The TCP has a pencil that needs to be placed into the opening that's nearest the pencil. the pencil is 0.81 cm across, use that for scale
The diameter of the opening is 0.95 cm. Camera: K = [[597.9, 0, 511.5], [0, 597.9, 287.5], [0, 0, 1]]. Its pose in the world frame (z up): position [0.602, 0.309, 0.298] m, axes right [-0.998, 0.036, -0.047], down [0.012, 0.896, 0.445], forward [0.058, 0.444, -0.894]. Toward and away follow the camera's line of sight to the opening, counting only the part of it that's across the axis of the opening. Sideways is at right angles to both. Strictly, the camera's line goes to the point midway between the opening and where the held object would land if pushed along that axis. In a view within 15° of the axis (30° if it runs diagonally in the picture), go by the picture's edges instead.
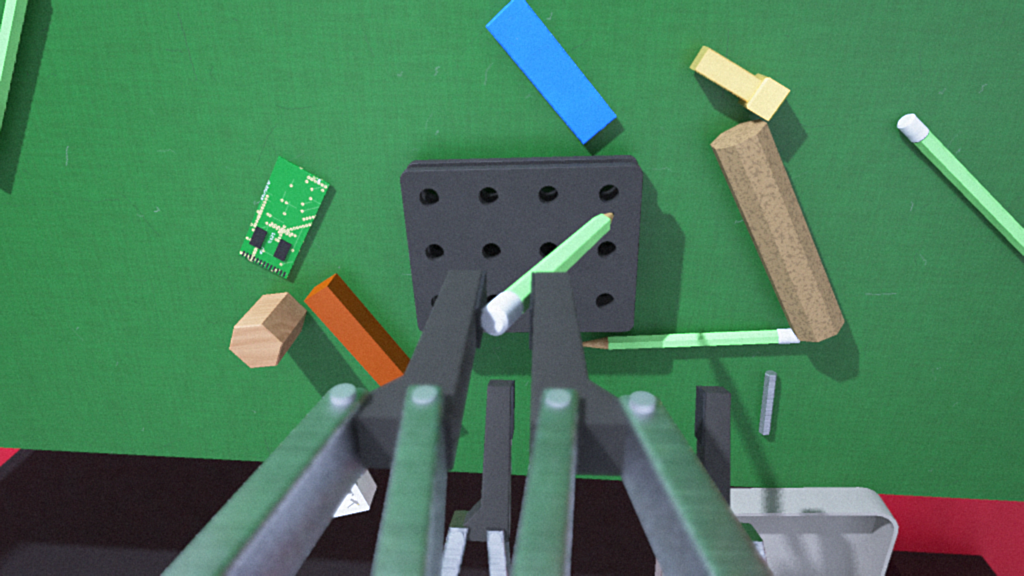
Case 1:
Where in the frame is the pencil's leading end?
x=613, y=213
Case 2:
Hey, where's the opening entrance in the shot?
x=609, y=194
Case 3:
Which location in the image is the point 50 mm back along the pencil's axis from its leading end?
x=579, y=243
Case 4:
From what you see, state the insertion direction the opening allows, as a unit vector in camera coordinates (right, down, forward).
[0.05, -0.44, 0.89]
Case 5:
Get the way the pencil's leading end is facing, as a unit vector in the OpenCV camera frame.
[0.39, -0.33, 0.86]
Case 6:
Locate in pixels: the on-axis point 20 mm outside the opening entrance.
x=613, y=208
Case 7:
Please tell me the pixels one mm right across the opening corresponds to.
2.2
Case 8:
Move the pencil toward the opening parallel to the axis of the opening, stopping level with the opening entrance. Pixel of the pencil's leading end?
x=607, y=195
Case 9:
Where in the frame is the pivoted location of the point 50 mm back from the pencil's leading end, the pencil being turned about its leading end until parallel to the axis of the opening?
x=627, y=259
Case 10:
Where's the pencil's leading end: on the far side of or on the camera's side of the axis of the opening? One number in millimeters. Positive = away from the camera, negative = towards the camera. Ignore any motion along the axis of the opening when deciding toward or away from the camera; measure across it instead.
0.3
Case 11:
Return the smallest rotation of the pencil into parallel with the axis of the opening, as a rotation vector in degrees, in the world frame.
[-6, -20, 0]
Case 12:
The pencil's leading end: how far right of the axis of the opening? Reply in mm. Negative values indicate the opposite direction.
-0.7
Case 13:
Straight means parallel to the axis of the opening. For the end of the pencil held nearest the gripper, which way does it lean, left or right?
left
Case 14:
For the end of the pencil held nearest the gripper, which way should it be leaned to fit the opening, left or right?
right
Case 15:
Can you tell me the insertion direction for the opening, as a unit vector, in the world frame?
[0.00, 0.00, -1.00]
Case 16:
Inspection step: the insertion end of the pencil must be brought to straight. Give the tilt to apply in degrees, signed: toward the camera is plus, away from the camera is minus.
12.6°
